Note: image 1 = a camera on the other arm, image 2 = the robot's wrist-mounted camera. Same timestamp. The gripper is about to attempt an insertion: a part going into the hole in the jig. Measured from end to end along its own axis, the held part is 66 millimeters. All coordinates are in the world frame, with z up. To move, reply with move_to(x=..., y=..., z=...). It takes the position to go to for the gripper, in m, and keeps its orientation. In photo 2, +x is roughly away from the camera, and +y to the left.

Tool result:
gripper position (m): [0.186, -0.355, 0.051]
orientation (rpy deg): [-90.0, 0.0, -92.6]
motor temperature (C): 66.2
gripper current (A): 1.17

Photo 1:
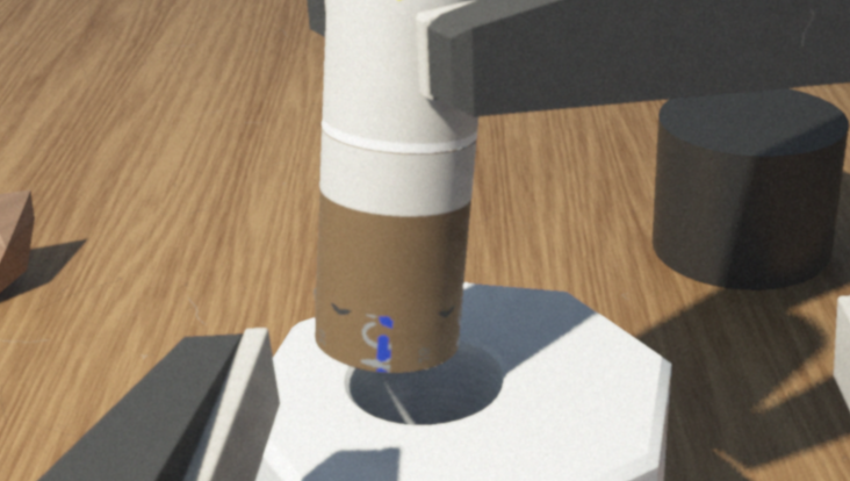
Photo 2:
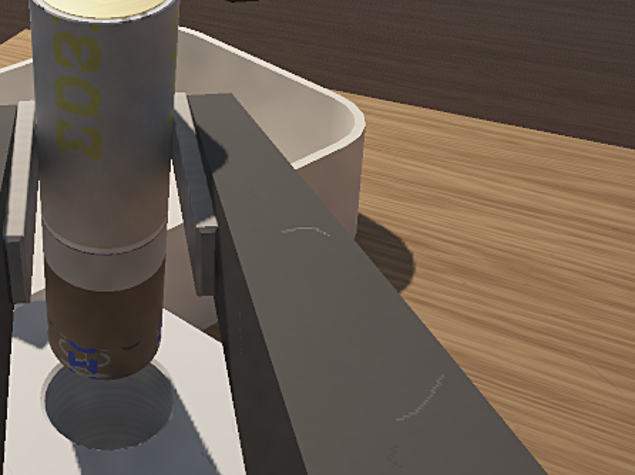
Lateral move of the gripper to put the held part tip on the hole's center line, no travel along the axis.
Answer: move_to(x=0.180, y=-0.355, z=0.051)
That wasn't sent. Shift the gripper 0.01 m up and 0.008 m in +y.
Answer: move_to(x=0.186, y=-0.347, z=0.061)
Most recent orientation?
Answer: [-90.0, 0.0, -92.6]
